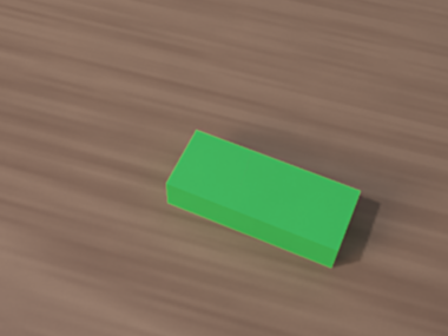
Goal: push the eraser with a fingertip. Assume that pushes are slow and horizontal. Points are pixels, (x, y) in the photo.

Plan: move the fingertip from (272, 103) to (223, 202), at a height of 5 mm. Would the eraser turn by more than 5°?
Yes
